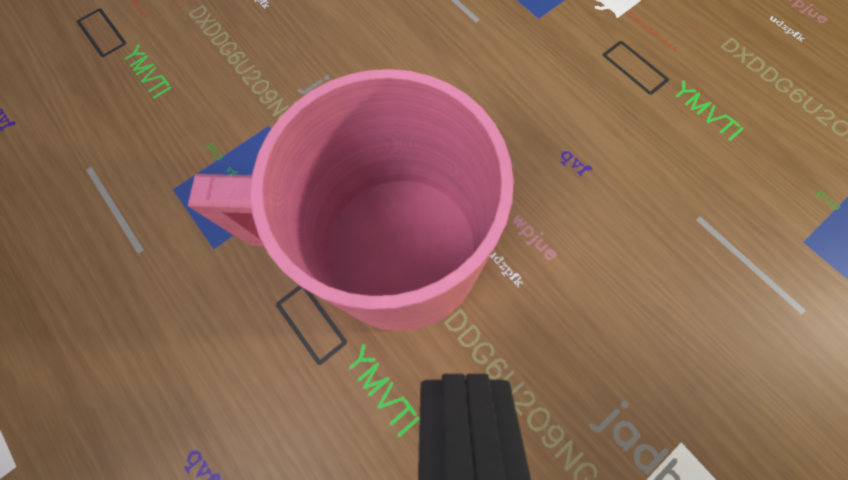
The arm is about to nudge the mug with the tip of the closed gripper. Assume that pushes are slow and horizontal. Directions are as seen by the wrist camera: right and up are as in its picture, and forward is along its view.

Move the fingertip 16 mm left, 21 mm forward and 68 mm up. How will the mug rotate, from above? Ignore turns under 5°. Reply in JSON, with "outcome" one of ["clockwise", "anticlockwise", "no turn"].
{"outcome": "anticlockwise"}

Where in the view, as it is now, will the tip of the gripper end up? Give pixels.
[412, 179]

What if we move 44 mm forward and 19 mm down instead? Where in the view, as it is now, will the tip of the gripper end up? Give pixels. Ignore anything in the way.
[453, 397]

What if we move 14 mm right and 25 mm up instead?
[510, 310]

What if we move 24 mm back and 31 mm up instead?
[473, 303]

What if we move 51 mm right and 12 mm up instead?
[634, 353]

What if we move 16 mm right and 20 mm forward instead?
[502, 370]

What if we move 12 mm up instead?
[464, 352]

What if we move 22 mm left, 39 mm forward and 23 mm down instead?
[399, 412]
